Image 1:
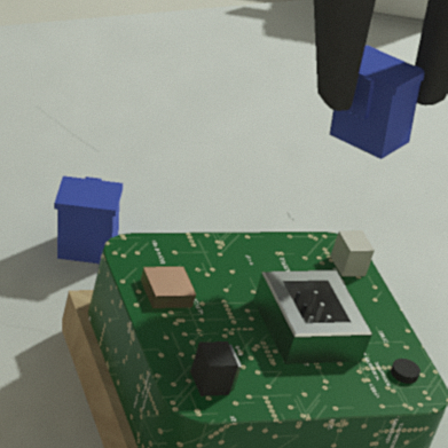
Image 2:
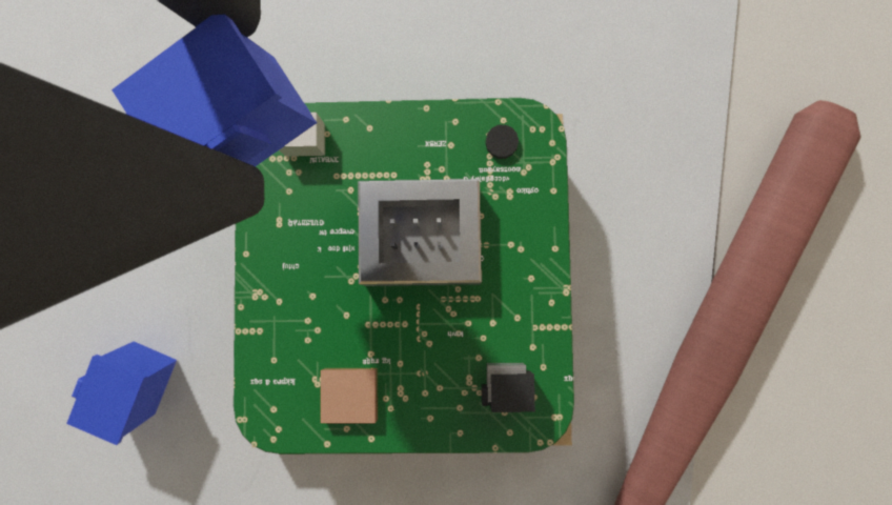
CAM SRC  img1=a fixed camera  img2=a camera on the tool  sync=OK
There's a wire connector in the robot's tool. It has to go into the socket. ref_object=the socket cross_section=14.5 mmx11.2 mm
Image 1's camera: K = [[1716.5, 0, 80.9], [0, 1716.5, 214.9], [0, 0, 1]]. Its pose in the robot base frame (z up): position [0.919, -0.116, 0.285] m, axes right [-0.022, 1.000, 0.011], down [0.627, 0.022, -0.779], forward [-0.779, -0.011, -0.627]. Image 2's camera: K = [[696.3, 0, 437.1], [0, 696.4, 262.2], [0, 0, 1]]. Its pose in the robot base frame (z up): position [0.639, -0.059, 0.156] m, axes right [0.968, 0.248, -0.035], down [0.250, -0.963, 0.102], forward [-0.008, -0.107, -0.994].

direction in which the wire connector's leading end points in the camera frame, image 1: [-0.06, 0.84, 0.55]
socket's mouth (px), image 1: (316, 301)
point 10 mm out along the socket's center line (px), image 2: (415, 223)
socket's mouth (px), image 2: (419, 231)
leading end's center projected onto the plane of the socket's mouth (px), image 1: (333, 242)
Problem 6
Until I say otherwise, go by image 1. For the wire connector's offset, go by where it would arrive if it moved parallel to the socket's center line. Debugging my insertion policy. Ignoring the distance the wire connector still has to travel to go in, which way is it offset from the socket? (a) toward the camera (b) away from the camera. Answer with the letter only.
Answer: b
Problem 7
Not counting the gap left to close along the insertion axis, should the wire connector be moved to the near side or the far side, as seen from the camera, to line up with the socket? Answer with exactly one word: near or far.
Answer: near
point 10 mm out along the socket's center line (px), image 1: (328, 266)
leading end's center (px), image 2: (255, 119)
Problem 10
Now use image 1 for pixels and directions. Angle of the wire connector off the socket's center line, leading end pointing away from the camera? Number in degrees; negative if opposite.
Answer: -1
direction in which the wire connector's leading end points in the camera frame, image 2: [0.12, -0.03, 0.99]
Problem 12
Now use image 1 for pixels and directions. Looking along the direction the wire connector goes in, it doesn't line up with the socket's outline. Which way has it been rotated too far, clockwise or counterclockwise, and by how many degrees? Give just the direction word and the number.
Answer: counterclockwise 32
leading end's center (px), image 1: (369, 139)
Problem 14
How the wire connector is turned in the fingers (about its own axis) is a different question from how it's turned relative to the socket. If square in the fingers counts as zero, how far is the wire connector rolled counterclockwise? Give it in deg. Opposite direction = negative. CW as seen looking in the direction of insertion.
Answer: 32
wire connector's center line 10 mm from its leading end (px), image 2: (224, 106)
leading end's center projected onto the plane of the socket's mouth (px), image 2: (303, 165)
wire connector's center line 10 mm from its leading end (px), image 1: (375, 100)
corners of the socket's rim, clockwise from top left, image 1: (282, 280), (328, 280), (351, 322), (304, 323)
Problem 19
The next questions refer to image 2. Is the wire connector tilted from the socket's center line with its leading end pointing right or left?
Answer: right
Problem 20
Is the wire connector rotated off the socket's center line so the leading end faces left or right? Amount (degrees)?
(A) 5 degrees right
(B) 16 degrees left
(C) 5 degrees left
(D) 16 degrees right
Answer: A
